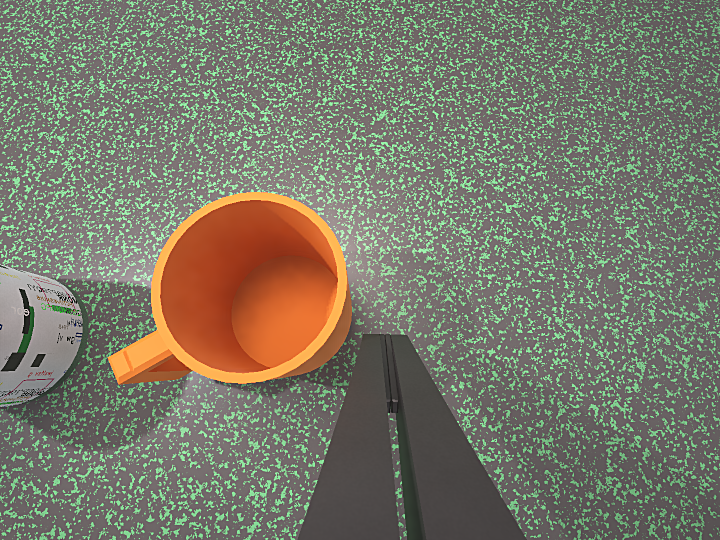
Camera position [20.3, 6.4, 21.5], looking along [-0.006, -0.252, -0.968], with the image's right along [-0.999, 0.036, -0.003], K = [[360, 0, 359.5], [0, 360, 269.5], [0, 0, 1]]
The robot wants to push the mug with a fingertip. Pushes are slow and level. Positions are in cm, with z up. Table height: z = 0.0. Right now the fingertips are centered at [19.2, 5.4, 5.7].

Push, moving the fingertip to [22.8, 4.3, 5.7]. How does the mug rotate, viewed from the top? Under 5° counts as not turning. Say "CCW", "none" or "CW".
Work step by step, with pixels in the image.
The push goes from [384, 338] to [301, 317].
In the image, it goes mostly left.
The center of mass is at [266, 307]. Projected to the push's height, it's at [253, 300].
The push's line passes through the center of mass.
Pushing left, through the center of mass, slides it with almost no turn.
Answer: none

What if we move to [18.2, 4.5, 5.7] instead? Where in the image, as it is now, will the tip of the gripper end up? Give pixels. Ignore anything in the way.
[407, 317]

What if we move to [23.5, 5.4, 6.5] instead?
[282, 341]

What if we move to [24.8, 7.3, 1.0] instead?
[278, 384]

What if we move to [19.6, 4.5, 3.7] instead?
[373, 324]
